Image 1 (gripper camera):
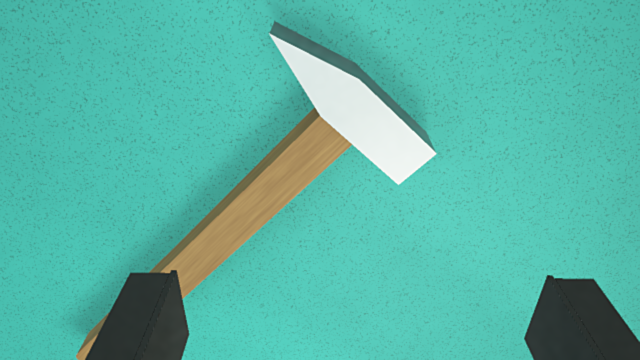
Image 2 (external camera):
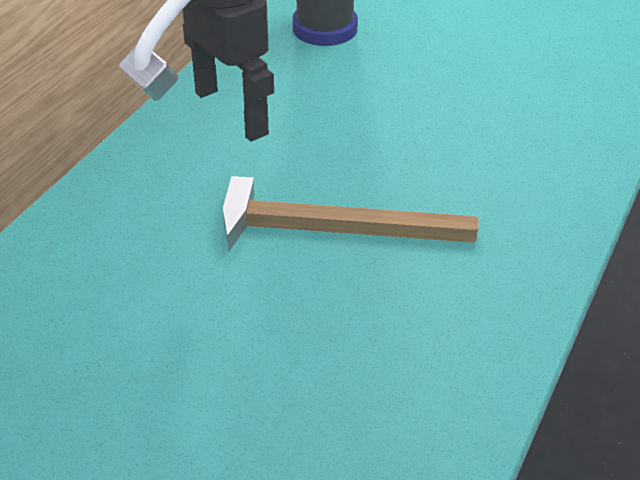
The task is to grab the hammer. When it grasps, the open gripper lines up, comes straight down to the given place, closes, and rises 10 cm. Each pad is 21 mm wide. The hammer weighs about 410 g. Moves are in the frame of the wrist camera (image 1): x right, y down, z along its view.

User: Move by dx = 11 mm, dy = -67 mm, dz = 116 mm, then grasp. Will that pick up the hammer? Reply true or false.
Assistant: true
